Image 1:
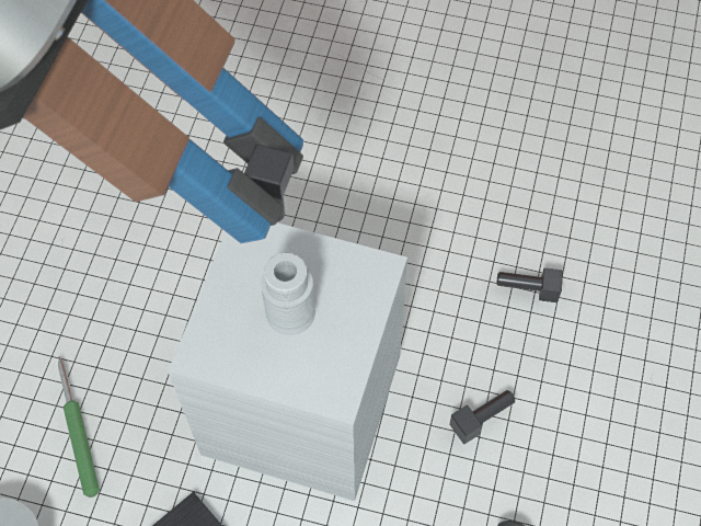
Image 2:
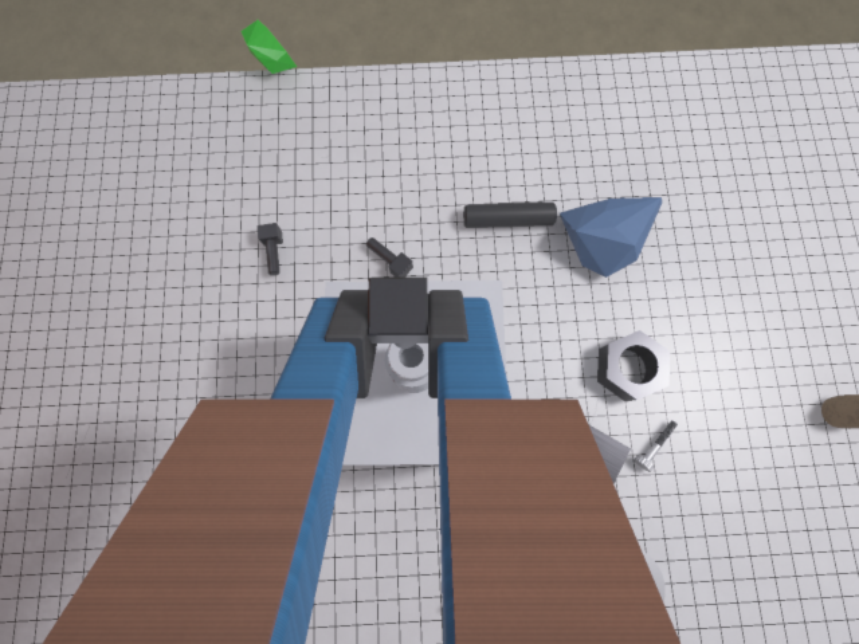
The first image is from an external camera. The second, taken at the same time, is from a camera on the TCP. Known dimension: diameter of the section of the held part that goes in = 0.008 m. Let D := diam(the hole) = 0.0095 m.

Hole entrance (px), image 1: (285, 271)
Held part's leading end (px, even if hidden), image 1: (274, 214)
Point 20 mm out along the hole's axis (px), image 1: (282, 247)
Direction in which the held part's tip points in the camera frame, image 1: [0.00, 0.47, 0.88]
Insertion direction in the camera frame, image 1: [0.00, 0.47, 0.88]
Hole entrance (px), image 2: (411, 355)
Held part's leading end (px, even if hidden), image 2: (404, 335)
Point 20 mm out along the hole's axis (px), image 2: (409, 345)
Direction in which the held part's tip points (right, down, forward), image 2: [0.00, 0.22, 0.97]
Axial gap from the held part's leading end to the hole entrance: 0.0441 m
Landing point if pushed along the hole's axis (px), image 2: (410, 359)
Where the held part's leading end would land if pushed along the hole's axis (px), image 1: (282, 269)
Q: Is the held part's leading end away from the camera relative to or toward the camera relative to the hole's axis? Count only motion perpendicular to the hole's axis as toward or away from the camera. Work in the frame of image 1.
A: Away
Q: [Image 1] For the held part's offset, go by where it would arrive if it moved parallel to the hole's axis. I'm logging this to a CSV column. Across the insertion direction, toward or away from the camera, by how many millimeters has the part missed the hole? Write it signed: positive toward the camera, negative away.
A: -0.8
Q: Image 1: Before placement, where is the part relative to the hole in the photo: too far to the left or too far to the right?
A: It's too far to the left.
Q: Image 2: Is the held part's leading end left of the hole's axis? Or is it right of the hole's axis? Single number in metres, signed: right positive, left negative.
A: -0.0002
